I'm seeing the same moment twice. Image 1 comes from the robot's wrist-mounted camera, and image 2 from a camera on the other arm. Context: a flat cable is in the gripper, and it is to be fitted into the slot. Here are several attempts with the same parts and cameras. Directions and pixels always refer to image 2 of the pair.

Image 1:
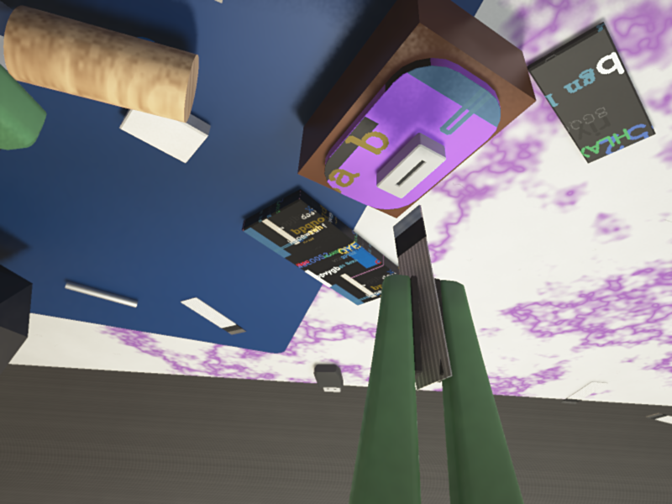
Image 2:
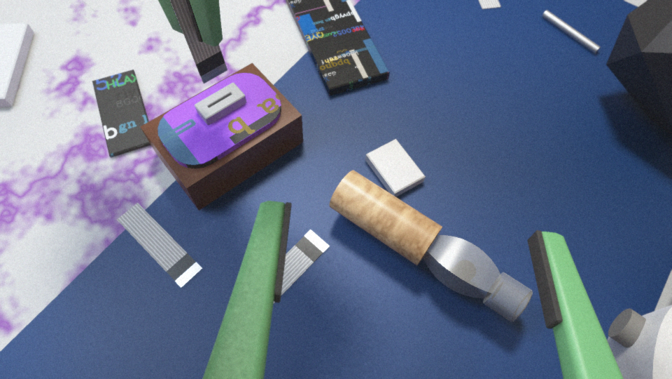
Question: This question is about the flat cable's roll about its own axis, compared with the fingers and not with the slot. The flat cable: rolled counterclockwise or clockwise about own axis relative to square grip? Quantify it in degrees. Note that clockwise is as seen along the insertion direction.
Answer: 24° clockwise
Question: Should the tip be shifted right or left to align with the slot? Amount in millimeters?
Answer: 1.0 mm left
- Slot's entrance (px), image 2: [219, 99]
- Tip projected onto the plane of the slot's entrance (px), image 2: [222, 101]

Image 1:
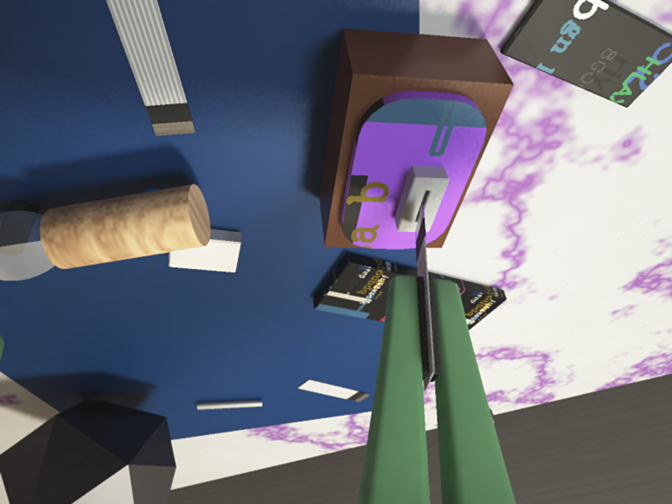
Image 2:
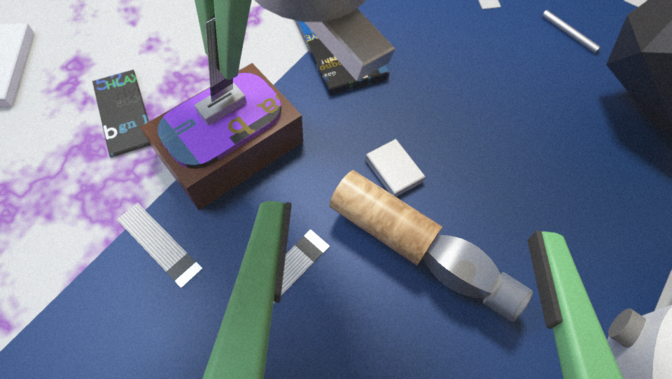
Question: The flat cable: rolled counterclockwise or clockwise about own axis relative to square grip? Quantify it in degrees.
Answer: 6° counterclockwise
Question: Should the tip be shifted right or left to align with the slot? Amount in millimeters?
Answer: 1.5 mm left
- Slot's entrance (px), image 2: [219, 99]
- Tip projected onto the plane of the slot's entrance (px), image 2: [223, 100]

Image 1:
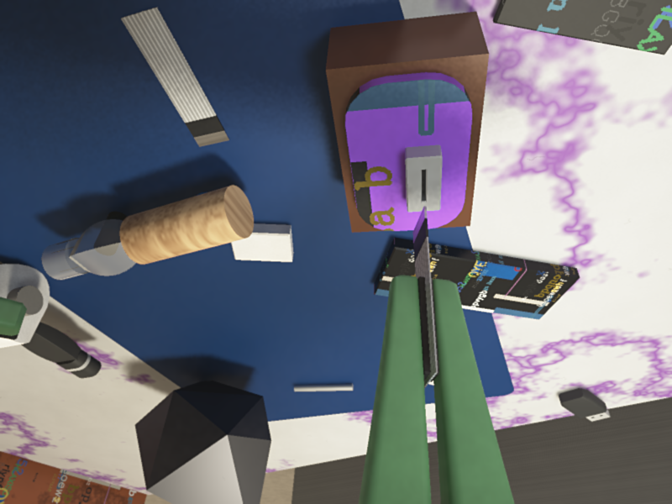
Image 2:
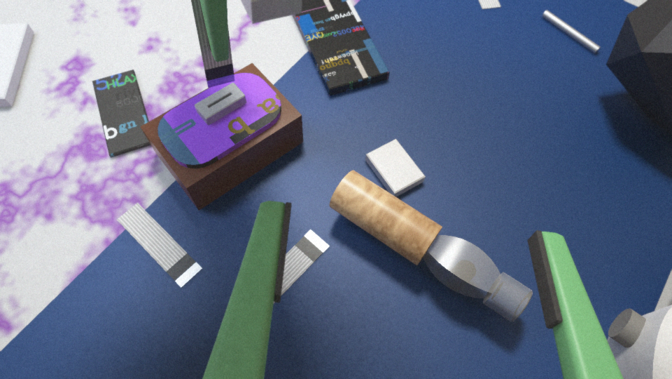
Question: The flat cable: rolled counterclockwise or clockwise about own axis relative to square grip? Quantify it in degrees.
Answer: 0°
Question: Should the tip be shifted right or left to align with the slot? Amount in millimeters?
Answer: 2.5 mm left
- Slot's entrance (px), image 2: [219, 99]
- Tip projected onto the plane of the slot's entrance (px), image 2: [226, 100]

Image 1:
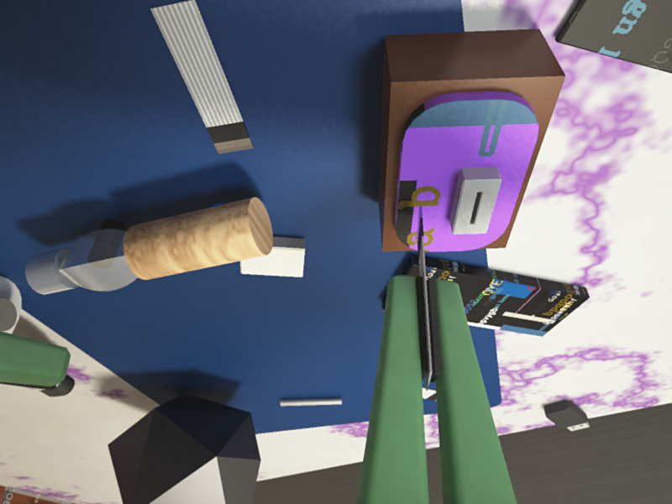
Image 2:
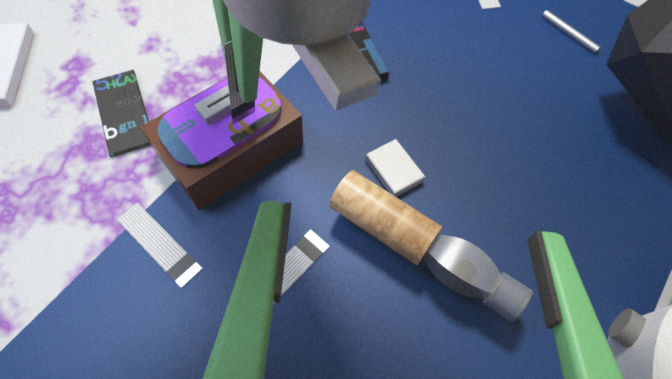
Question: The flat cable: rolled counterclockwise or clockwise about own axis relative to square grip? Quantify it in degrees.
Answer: 11° counterclockwise
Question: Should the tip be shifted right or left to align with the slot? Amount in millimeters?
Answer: 7.8 mm left
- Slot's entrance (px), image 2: [219, 99]
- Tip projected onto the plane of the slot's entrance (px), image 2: [244, 118]

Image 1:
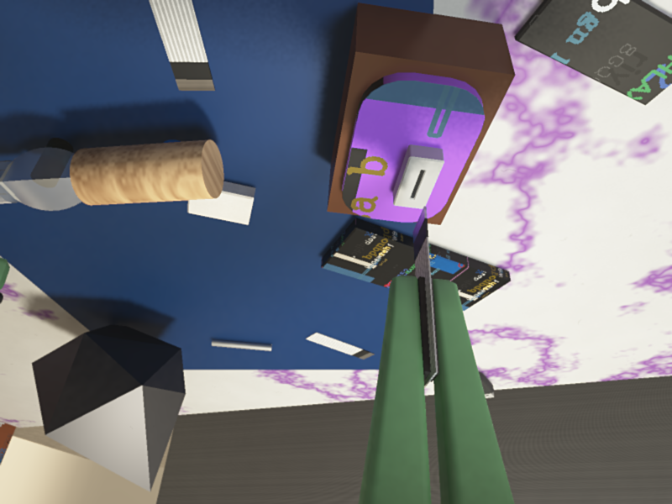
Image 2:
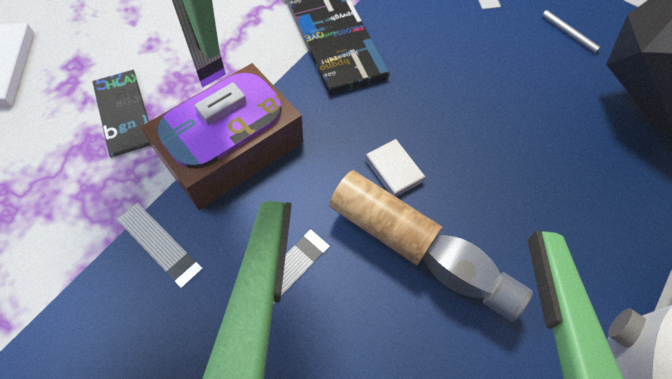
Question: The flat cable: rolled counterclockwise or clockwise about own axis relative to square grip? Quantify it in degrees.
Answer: 0°
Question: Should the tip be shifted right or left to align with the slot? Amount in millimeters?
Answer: 0.0 mm
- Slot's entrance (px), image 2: [219, 99]
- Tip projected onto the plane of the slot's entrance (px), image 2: [219, 99]
